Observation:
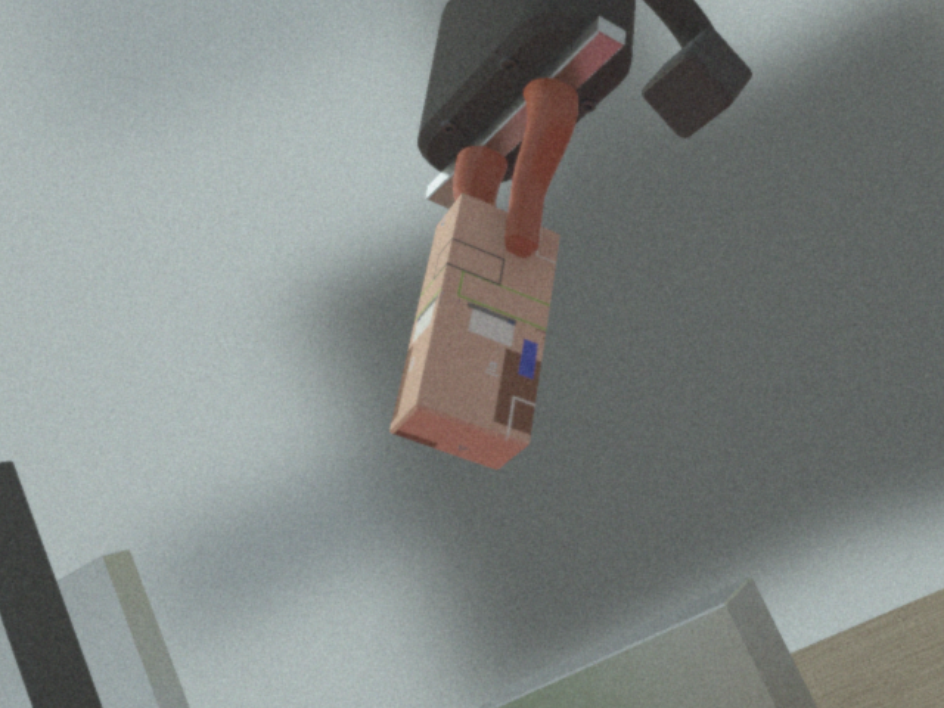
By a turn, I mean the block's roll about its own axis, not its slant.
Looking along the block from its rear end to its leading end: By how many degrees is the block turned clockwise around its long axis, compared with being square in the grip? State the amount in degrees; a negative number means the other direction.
6.0
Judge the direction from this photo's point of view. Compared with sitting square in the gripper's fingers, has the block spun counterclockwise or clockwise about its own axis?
counterclockwise
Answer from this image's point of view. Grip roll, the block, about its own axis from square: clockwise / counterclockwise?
counterclockwise
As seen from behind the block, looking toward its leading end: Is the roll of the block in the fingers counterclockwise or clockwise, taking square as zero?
clockwise
